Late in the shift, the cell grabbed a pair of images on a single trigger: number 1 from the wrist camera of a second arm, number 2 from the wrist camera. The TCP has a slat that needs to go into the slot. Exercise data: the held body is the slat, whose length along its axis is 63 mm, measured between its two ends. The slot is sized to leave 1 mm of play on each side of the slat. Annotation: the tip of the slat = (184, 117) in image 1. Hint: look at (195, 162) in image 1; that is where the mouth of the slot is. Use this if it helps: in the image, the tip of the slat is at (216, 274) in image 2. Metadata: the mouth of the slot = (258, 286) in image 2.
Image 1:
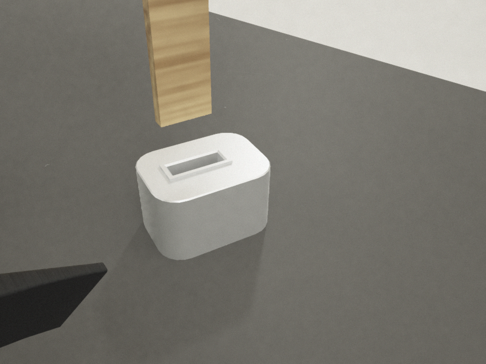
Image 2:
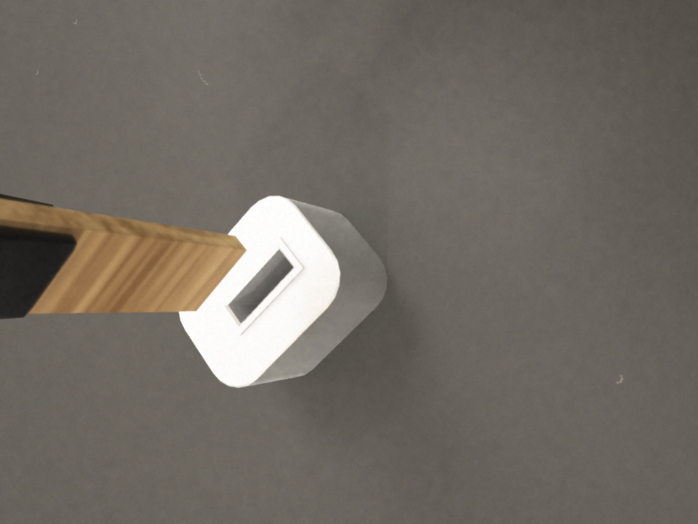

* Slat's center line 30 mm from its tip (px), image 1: (178, 35)
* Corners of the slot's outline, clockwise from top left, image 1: (166, 165), (217, 150), (224, 159), (173, 174)
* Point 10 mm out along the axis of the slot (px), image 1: (194, 140)
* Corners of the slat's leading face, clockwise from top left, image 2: (236, 235), (247, 250), (196, 311), (186, 296)
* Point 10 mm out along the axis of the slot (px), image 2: (234, 285)
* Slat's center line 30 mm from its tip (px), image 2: (114, 267)
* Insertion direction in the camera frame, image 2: [0.46, 0.06, 0.89]
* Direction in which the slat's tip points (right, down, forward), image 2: [0.46, 0.06, 0.89]
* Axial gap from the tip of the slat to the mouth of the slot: 20.6 mm
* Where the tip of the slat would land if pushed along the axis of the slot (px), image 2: (267, 277)
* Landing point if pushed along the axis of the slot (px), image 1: (187, 164)
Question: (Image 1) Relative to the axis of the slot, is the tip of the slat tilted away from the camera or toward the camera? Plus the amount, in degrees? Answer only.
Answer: 0 degrees
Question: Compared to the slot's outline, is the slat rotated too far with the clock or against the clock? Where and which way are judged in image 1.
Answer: against
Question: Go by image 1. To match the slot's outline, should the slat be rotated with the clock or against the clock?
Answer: with
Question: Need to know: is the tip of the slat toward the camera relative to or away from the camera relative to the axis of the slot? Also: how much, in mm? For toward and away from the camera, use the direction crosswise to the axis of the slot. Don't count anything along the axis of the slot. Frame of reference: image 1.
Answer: Toward, 1.3 mm
